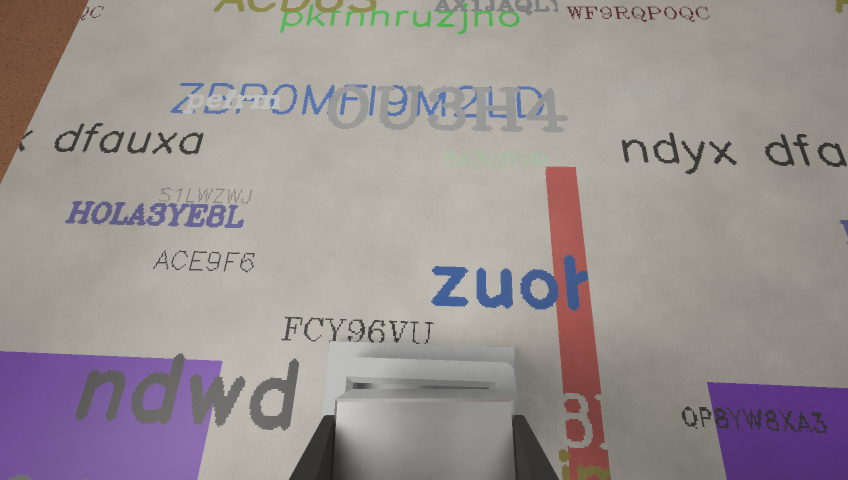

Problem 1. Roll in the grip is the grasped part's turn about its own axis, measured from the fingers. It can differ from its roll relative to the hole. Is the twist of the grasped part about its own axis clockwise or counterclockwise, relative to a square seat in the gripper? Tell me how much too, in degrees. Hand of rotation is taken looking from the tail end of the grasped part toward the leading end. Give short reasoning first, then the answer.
Across its leading end, its midline runs from (352, 425) to (495, 425)
Square in the fingers, that would run from (352, 425) to (495, 425)
So it's rolled about 0°
=> 0°
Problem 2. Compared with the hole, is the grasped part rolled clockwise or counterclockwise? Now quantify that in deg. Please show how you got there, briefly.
Across its leading end, its midline runs from (352, 425) to (495, 425)
Matched to the hole, that would run from (352, 423) to (495, 428)
So it's rolled about 2° counterclockwise
=> counterclockwise, 2°
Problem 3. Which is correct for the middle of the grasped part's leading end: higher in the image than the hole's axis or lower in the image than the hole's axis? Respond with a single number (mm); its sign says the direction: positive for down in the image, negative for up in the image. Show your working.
Leading end at (423, 425), hole at (418, 423)
Gap along the axis ≈ 12.1 mm
Pushed straight in, it lands at (425, 419)
Its miss has a component of 4.1 px up in the image
Scale that way ≈ 3.4 px/mm
Offset = 4.1 / 3.4 = 1.2 mm
=> -1.2
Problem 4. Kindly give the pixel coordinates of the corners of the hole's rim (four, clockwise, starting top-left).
(351, 382), (489, 388), (491, 467), (344, 460)
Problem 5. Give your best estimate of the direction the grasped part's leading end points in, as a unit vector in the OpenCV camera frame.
[0.00, 0.29, 0.96]
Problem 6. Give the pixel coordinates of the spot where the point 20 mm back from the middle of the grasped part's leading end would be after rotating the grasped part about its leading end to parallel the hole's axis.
(421, 439)
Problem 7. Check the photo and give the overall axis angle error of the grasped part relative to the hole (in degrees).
3°
